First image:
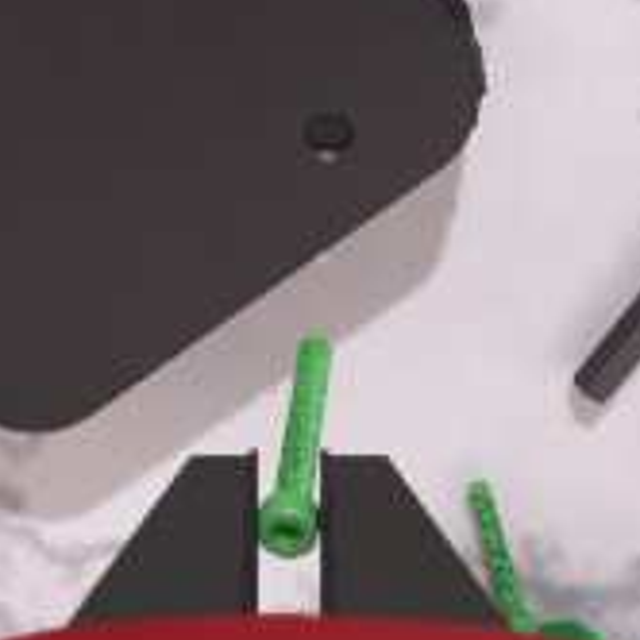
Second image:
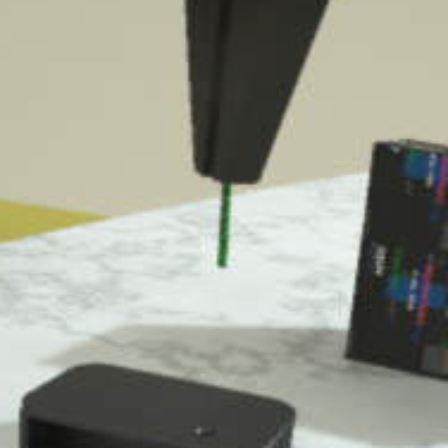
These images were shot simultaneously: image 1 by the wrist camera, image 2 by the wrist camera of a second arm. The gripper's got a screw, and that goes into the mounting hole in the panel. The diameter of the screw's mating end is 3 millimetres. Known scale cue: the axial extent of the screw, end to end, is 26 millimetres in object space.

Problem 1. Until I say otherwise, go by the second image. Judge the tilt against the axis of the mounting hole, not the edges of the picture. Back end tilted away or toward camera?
away
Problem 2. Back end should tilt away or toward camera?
toward
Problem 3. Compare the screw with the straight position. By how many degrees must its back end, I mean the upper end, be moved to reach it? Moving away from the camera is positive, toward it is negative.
-2°
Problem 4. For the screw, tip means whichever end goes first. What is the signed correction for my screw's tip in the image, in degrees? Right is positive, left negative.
-2°
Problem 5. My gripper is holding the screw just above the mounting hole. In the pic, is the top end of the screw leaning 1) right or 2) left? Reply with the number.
2
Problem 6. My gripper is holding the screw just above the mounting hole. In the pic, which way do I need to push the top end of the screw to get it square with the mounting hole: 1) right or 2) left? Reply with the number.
1
